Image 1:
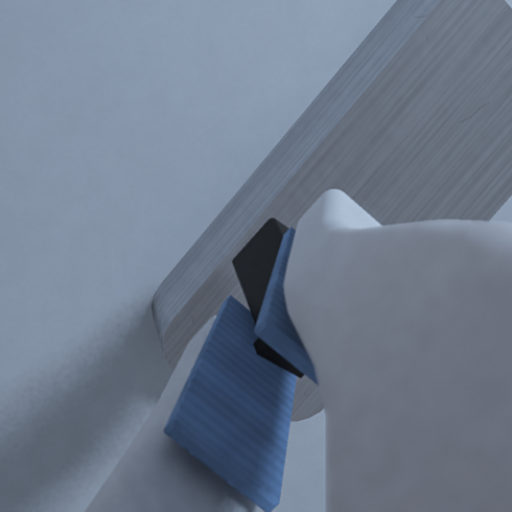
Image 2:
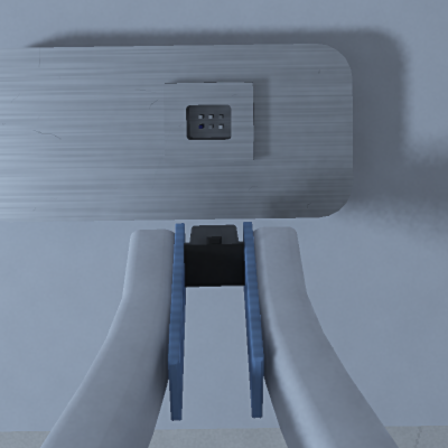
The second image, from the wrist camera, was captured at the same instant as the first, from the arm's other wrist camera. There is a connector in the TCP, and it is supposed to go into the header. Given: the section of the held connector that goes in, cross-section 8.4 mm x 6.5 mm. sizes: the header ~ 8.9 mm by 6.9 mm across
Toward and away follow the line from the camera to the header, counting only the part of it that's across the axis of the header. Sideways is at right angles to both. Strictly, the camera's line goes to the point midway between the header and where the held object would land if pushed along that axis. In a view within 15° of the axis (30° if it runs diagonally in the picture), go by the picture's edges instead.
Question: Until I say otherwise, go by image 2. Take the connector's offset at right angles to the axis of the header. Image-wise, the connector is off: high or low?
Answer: Low

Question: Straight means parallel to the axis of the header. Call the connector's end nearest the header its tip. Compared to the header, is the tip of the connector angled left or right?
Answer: Left.

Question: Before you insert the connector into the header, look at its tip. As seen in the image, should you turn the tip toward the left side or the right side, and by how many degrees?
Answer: The right side, 3 degrees

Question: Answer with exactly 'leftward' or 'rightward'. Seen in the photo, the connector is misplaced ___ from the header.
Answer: rightward
